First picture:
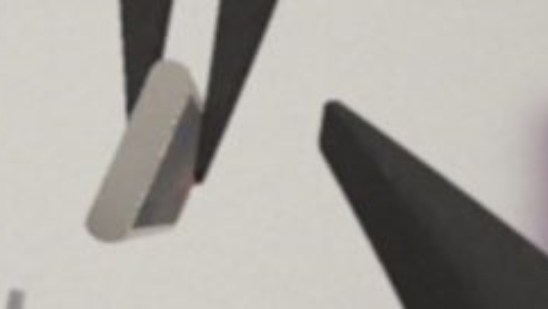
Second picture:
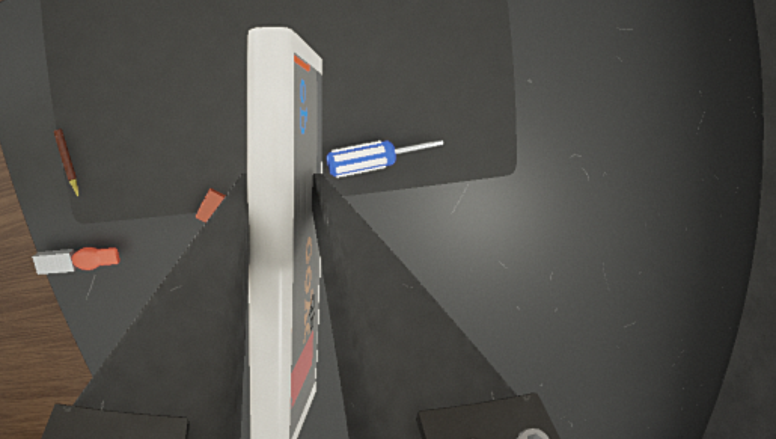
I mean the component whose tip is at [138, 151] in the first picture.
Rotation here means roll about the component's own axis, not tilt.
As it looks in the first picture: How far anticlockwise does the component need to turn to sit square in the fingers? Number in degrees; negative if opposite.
17
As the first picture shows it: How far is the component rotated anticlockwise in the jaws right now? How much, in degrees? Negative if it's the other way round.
-17
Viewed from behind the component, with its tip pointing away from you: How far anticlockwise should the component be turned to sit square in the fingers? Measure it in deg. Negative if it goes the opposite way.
-17
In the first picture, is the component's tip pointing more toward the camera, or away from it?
toward
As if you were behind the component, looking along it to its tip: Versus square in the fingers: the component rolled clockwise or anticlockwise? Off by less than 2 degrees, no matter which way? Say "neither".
anticlockwise
